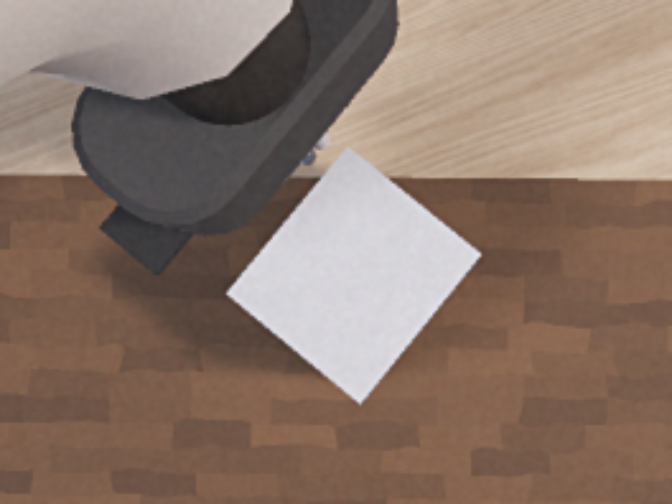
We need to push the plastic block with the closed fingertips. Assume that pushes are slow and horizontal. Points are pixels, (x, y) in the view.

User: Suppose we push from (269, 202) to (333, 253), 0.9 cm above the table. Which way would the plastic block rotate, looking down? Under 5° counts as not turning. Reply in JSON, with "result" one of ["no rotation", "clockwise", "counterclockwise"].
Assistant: {"result": "no rotation"}
